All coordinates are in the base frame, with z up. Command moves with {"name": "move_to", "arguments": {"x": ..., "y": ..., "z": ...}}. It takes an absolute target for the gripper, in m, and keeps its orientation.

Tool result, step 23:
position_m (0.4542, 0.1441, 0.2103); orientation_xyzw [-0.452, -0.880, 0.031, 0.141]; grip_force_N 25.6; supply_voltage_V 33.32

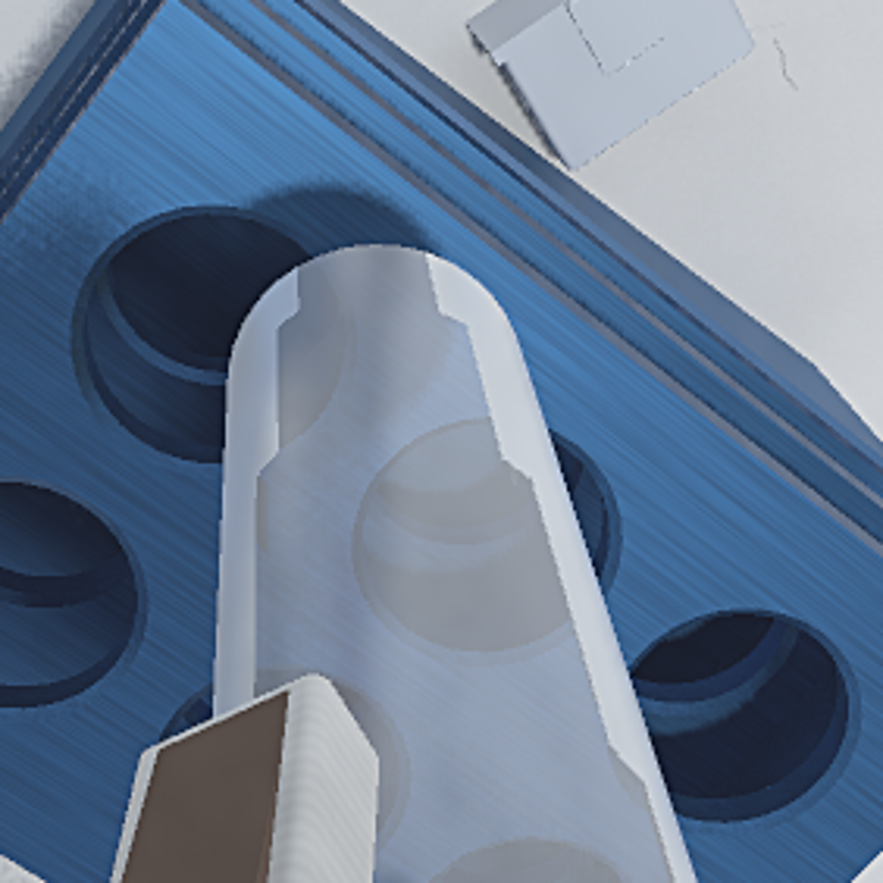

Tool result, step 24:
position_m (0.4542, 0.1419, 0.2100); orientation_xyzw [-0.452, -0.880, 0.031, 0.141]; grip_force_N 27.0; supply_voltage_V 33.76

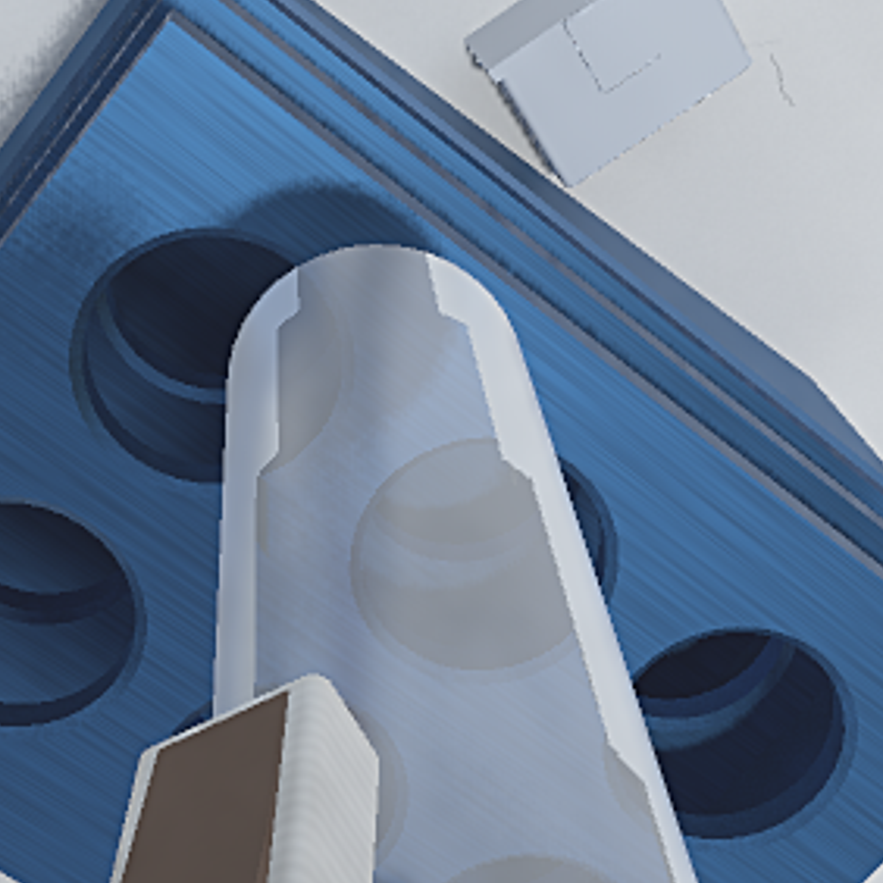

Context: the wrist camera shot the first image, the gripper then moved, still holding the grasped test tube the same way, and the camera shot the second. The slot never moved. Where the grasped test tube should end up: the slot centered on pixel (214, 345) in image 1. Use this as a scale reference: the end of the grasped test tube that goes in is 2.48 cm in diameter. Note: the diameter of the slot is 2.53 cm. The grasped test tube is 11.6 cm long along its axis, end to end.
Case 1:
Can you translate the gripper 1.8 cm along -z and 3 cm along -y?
{"name": "move_to", "arguments": {"x": 0.4542, "y": 0.1119, "z": 0.1920}}
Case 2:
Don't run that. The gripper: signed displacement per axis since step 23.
(0.0000, -0.0022, -0.0003)
